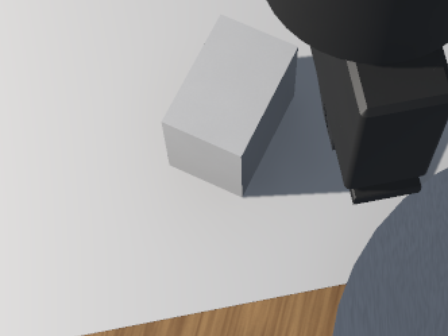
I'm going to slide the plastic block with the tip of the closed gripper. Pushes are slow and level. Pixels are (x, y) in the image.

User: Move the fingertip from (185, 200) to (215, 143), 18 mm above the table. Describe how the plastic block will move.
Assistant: It slides along with almost no turn.
